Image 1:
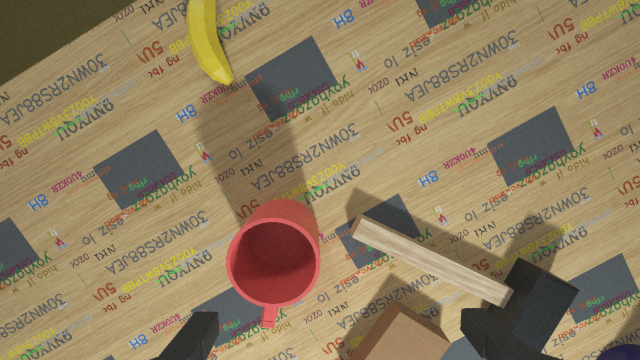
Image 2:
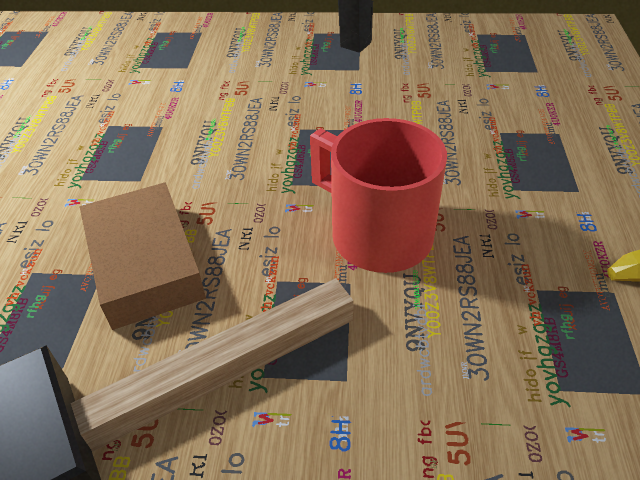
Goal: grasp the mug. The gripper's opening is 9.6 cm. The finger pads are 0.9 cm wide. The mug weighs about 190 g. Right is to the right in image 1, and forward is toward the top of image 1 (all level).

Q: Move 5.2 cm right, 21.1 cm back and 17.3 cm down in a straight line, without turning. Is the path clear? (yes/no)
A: yes
